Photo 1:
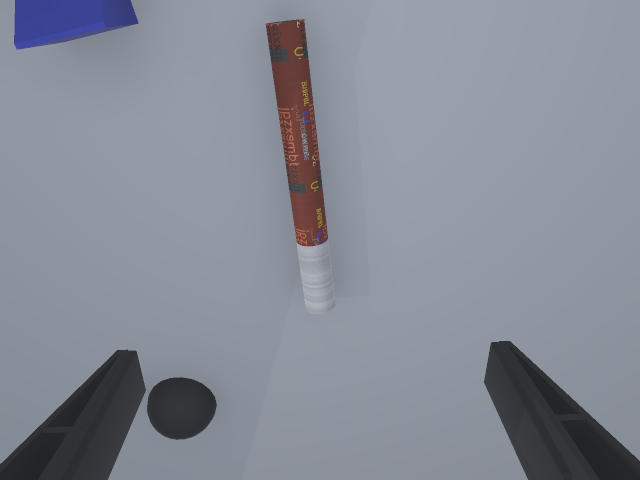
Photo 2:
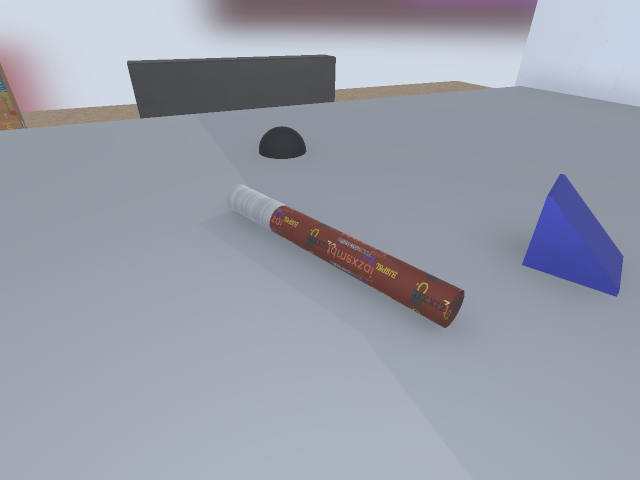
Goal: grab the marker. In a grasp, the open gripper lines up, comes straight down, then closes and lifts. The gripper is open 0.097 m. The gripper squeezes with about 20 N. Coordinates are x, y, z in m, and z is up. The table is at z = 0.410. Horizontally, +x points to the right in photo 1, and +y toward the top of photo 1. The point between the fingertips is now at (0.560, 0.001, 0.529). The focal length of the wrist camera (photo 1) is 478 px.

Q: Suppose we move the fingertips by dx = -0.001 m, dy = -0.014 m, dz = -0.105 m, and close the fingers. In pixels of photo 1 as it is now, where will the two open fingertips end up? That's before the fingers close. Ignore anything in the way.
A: (212, 245) and (410, 240)

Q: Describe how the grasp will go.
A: It slips out of the fingers as they lift.
